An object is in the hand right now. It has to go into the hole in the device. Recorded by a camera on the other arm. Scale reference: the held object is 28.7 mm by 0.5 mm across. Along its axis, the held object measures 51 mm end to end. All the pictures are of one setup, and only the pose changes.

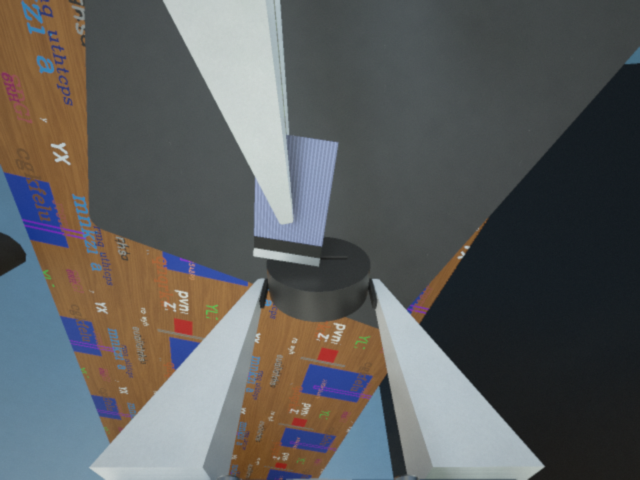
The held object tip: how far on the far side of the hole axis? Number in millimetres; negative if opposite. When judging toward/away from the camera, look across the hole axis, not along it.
-10.6

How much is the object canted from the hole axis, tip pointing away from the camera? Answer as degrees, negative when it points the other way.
1

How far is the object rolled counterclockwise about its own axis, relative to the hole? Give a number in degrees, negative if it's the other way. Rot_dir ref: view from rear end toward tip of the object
-5

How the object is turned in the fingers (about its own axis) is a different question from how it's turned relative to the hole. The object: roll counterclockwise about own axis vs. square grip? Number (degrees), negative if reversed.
-7
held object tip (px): x=286, y=260
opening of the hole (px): x=316, y=257
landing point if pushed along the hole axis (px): x=286, y=271
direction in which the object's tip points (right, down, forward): [-0.13, 0.88, 0.46]

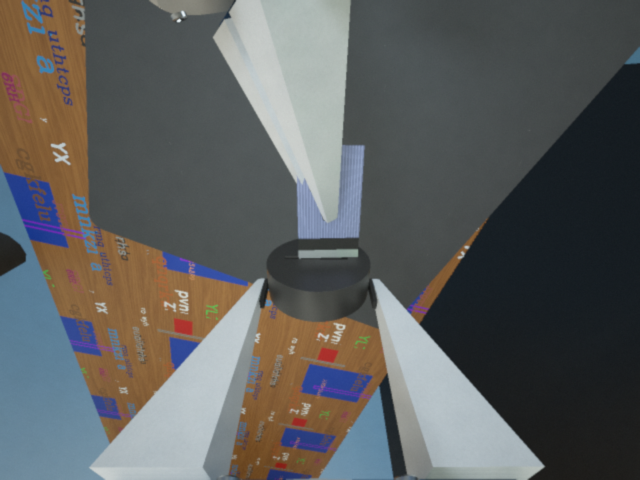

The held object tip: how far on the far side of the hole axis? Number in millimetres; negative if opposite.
0.1

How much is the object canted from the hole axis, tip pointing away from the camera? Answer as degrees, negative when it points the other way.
-7

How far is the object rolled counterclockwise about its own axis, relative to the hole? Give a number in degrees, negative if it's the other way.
4

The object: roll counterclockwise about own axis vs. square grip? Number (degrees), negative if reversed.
-23
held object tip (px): x=328, y=257
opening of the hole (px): x=316, y=257
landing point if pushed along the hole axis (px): x=328, y=257
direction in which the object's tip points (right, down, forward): [-0.01, 0.94, 0.34]

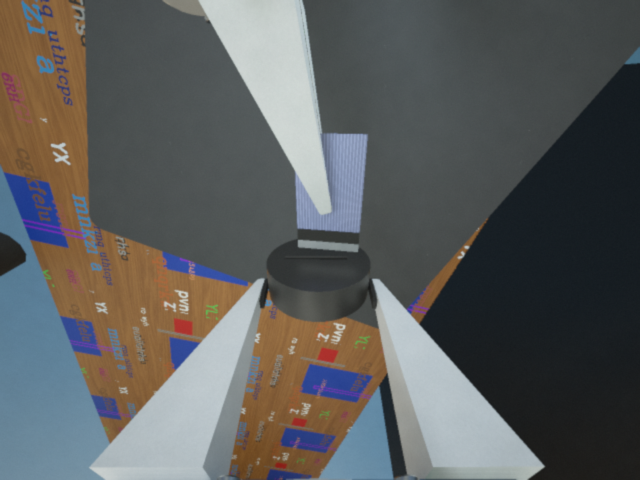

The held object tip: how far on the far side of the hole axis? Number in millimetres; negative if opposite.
-0.2

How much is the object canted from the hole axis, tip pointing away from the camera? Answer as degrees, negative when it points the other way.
0

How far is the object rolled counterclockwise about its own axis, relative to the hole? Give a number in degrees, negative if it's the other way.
-9

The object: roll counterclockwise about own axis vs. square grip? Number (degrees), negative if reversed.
-7
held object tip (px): x=327, y=249
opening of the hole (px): x=316, y=257
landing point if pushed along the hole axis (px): x=327, y=258
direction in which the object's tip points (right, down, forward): [0.00, 0.89, 0.46]

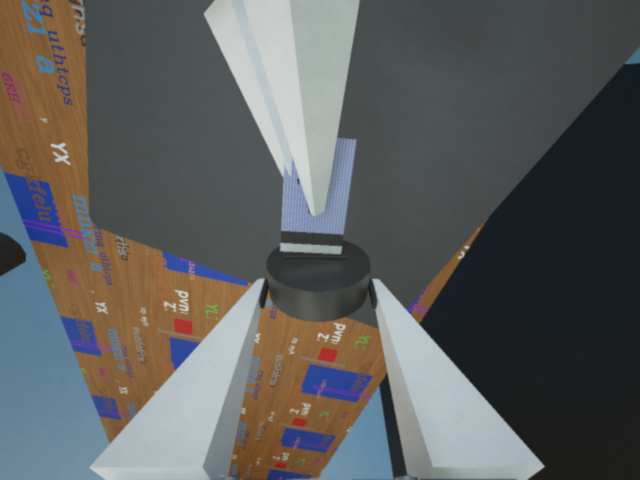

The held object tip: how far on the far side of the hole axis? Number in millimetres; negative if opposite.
-1.9

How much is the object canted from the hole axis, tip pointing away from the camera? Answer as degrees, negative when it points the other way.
-6

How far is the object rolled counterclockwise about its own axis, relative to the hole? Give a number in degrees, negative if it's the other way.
5

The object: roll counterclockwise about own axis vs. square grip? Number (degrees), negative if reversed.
-30
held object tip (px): x=310, y=252
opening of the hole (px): x=316, y=257
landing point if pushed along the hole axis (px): x=311, y=260
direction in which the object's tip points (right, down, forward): [-0.10, 0.93, 0.36]

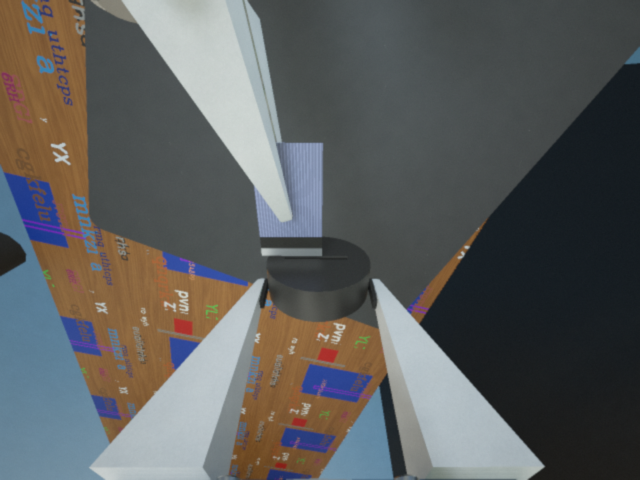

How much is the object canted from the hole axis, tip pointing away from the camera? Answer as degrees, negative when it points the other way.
0

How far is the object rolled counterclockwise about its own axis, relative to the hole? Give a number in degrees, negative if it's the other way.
0

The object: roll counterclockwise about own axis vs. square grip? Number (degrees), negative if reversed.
0
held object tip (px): x=291, y=255
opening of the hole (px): x=316, y=257
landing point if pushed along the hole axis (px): x=292, y=258
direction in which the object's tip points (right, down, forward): [0.00, 0.89, 0.46]

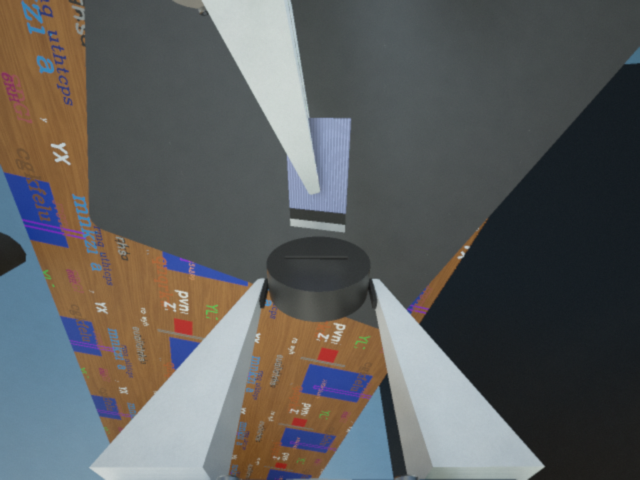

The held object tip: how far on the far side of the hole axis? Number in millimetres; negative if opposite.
12.1

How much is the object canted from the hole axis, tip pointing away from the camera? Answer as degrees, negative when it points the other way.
0

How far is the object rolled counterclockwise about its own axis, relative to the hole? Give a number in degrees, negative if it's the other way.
-16

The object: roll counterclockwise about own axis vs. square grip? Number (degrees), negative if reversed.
-16
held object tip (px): x=317, y=228
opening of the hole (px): x=316, y=257
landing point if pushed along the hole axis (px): x=317, y=246
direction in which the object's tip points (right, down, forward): [0.00, 0.89, 0.46]

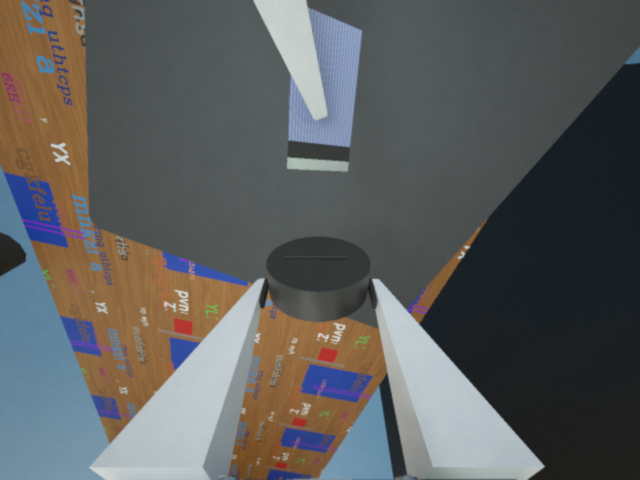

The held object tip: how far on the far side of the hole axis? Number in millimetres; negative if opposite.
-1.5

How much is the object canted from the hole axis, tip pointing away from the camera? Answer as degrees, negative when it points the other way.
-9

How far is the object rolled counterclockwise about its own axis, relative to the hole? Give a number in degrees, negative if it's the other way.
32

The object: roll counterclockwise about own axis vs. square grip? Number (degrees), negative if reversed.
31
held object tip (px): x=319, y=170
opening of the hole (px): x=316, y=257
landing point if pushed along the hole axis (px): x=319, y=259
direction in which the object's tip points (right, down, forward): [-0.08, 0.95, 0.30]

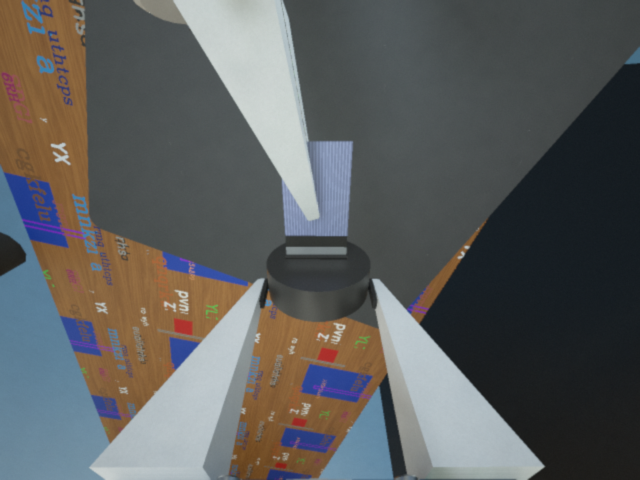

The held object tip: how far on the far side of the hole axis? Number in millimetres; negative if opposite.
0.0

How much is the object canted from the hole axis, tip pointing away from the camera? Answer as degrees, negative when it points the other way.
0

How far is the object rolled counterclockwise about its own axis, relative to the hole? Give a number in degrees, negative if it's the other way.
0

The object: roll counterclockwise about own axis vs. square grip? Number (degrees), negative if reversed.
0
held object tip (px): x=316, y=254
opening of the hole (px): x=316, y=257
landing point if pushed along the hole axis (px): x=316, y=257
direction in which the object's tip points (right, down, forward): [0.00, 0.89, 0.46]
